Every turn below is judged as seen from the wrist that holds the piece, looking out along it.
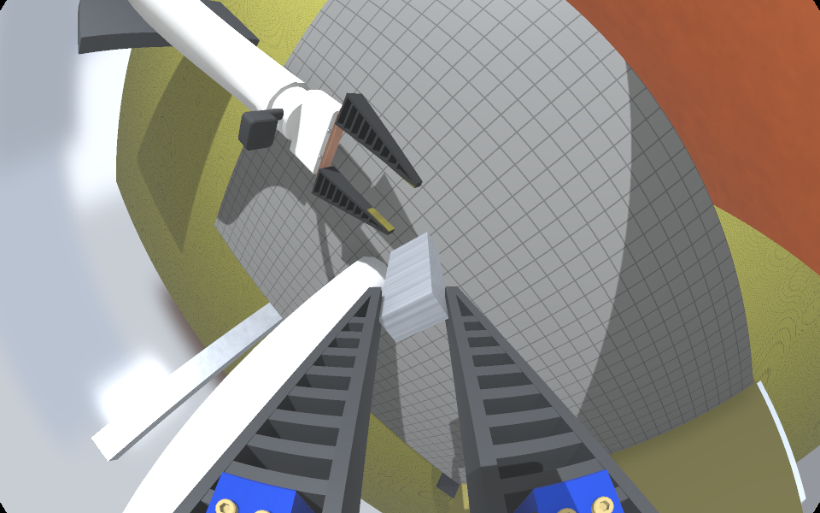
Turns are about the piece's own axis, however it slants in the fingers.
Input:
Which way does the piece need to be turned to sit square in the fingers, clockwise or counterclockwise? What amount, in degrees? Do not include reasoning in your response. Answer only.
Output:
Clockwise, 30 deg
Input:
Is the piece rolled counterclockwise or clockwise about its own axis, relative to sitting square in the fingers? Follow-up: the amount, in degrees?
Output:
Counterclockwise, 30 deg
